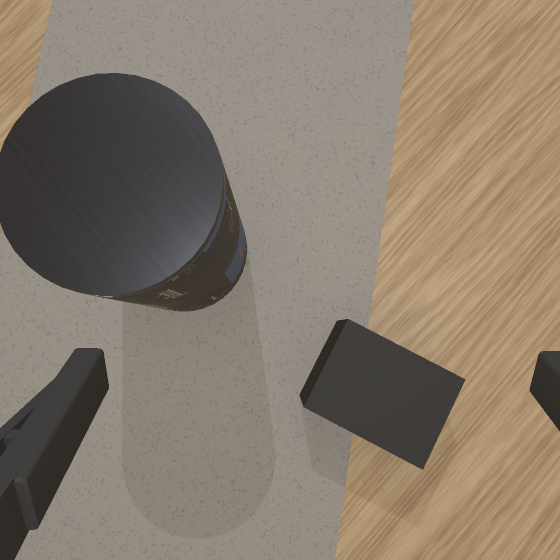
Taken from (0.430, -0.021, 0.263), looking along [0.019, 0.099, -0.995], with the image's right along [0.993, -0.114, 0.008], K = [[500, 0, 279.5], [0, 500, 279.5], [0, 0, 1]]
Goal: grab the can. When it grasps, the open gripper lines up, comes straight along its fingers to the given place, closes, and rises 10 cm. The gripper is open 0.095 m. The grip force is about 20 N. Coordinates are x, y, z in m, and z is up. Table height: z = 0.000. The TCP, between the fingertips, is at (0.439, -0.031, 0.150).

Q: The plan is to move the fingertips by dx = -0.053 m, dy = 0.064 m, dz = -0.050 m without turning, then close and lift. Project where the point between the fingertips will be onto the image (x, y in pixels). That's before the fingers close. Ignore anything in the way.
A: (127, 183)

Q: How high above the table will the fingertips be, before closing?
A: 0.100 m

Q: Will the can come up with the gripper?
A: Yes
